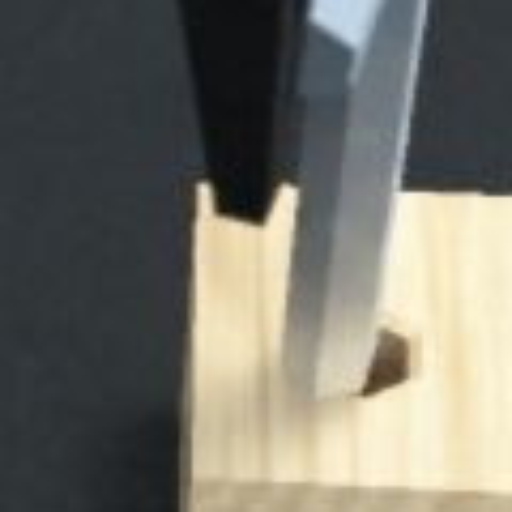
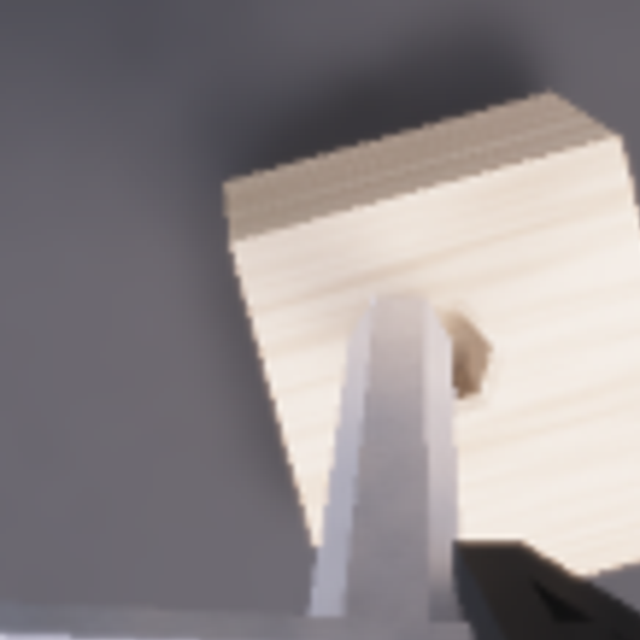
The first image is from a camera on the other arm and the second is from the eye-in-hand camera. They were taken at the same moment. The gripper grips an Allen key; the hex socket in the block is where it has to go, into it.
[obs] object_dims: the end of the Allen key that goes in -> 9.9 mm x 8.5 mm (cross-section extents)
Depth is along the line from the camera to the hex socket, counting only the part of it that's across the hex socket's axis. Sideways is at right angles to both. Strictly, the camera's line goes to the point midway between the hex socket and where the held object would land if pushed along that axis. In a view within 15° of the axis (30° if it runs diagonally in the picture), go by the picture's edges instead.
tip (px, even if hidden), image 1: [327, 362]
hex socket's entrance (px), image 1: [364, 349]
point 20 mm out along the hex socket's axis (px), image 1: [383, 216]
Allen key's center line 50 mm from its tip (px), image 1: [366, 48]
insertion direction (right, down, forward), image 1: [0.00, 0.66, 0.75]
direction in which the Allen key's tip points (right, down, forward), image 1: [0.02, 0.57, 0.82]
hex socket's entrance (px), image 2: [444, 361]
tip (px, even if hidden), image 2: [399, 338]
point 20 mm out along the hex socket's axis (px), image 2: [472, 416]
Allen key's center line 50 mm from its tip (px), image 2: [391, 506]
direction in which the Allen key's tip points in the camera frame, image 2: [0.12, -0.23, 0.97]
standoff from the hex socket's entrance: 2 mm
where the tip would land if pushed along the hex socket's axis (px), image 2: [397, 333]
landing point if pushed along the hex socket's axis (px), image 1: [325, 376]

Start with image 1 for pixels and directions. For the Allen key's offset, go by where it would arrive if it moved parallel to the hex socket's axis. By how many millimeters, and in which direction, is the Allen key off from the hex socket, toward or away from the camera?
4 mm toward the camera

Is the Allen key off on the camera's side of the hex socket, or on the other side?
the camera's side

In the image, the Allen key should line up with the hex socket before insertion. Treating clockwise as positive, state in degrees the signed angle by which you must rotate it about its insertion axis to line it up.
-16°

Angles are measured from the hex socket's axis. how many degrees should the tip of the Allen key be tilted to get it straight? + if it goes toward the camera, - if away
+7°

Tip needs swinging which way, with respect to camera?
Toward the camera.
